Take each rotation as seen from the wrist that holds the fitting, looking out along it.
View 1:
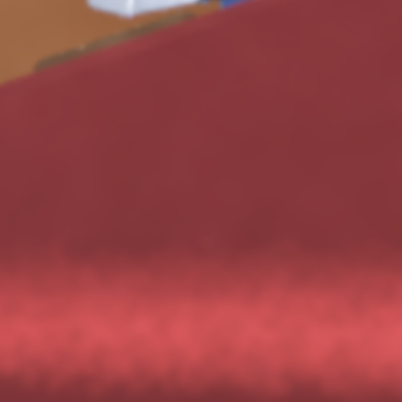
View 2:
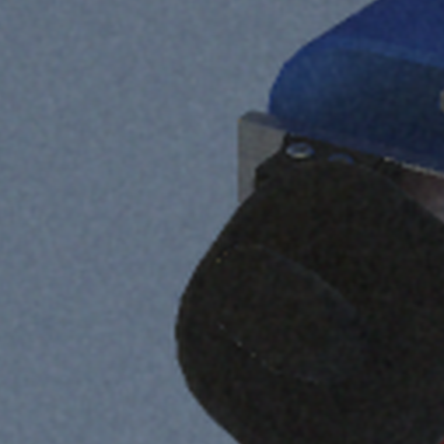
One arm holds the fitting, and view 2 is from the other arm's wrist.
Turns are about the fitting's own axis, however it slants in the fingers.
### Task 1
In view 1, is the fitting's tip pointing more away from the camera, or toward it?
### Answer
Away
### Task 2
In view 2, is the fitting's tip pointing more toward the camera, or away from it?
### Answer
Toward
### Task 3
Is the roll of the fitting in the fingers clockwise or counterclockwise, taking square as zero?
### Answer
Counterclockwise
